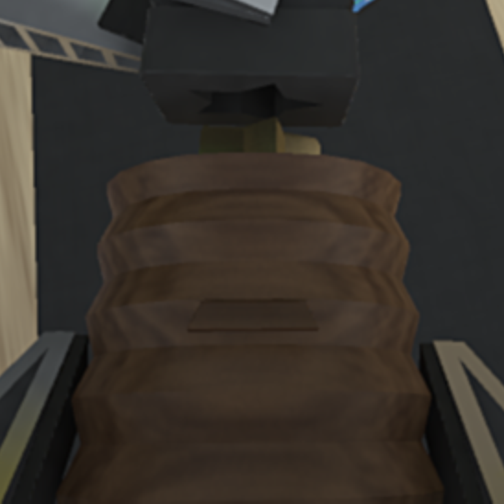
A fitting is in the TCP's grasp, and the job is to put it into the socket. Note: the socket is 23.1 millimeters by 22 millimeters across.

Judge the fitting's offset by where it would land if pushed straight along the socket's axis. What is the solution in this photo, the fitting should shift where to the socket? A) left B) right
A
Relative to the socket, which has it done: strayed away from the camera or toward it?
away
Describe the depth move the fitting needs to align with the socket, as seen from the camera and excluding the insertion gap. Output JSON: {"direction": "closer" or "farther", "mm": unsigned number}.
{"direction": "closer", "mm": 10.0}
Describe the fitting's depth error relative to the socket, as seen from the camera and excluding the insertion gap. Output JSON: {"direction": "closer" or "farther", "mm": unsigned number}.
{"direction": "farther", "mm": 10.0}
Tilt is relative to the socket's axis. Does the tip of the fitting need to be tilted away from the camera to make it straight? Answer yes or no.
no
